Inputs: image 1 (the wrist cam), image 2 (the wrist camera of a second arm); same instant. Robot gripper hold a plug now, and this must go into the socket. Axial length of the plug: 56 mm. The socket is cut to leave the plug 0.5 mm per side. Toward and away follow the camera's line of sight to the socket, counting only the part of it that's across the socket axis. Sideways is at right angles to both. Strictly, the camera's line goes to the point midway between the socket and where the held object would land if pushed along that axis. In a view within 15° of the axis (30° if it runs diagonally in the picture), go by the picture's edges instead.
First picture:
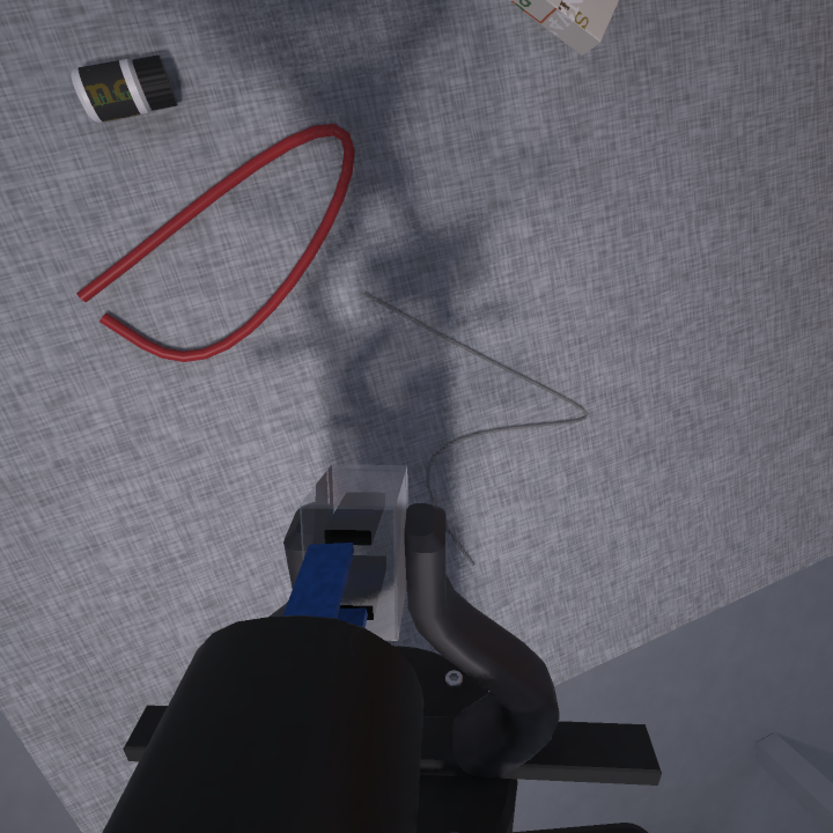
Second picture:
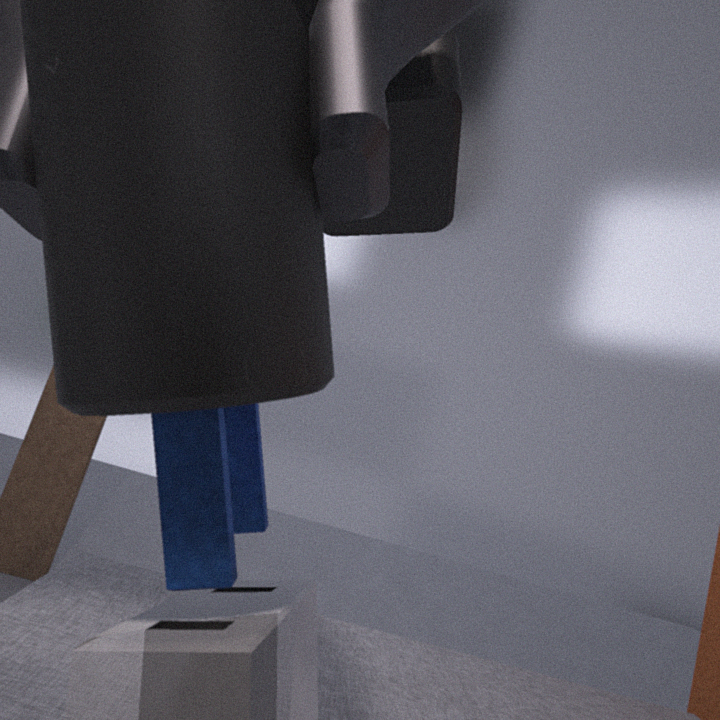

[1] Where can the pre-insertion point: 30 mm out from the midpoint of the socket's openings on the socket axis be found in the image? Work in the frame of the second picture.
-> [231, 328]
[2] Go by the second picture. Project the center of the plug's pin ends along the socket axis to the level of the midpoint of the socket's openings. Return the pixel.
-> [223, 600]
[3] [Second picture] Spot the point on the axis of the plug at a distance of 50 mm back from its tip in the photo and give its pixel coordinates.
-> [185, 92]
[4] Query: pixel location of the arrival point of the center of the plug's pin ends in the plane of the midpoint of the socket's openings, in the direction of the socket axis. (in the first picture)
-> [345, 565]
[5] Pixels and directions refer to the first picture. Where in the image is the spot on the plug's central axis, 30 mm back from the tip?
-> [279, 805]
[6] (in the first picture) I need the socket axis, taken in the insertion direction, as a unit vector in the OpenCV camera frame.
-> [0.06, -0.19, 0.98]
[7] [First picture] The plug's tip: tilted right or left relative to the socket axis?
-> Left
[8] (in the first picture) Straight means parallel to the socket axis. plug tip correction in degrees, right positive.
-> 6
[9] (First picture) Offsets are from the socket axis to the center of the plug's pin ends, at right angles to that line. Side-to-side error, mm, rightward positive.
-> -1.1 mm
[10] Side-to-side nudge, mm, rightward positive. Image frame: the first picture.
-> 1.1 mm
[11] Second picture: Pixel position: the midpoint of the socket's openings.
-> [221, 605]
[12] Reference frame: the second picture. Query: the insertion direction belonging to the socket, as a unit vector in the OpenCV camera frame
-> [0.04, 0.97, -0.25]
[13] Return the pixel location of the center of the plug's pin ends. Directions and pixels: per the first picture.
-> [339, 579]
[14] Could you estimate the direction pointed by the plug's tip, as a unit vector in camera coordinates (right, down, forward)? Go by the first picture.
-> [0.07, -0.45, 0.89]
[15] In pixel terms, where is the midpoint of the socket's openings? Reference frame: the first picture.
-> [349, 575]
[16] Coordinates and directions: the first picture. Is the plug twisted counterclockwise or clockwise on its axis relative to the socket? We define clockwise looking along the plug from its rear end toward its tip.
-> Counterclockwise
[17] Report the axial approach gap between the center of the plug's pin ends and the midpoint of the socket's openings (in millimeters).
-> 4.4 mm
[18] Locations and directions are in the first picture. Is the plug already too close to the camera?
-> Yes
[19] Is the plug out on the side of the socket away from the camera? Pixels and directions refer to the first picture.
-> No
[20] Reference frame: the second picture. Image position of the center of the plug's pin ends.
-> [225, 556]
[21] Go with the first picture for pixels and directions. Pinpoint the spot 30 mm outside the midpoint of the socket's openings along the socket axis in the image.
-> [292, 721]
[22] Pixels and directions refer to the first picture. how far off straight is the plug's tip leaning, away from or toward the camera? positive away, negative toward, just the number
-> -15°
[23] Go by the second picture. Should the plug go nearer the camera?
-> Yes
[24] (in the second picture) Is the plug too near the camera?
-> No
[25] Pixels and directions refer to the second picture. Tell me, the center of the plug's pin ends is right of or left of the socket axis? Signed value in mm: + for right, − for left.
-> +0.2
